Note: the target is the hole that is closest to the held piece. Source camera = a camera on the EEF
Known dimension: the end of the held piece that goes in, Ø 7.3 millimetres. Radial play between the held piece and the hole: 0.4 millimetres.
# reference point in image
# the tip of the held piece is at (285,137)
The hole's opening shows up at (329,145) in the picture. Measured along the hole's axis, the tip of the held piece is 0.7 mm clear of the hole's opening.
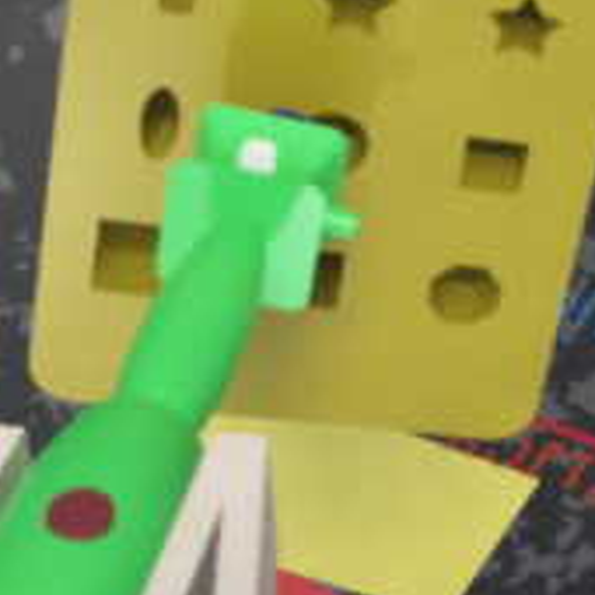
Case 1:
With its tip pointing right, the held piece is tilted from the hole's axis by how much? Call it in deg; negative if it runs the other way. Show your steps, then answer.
Tip at (285,137)
50 mm back along its center line: (128,479)
If it were straight, that would be at (228,478)
The difference has a component of 99.6 px left
At about 12.78 px/mm, that's 99.6 / 12.78 = 7.8 mm
Its rear end leans asin(7.8 / 50) = 9° that way, so its tip points right
Answer: +9

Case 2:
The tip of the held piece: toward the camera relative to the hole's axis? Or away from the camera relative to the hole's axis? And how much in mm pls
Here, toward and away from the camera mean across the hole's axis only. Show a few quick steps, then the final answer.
Tip at (285,137), hole at (329,145)
Gap along the axis ≈ 0.7 mm
Pushed straight in, it lands at (286,133)
Its miss has a component of 7.5 px toward the camera
Scale that way ≈ 7.96 px/mm
Offset = 7.5 / 7.96 = 0.9 mm
Answer: toward, 0.9 mm
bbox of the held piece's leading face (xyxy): [250, 107, 320, 165]
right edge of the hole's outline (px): (368,149)
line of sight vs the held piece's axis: 36°
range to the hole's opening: 20.6 cm
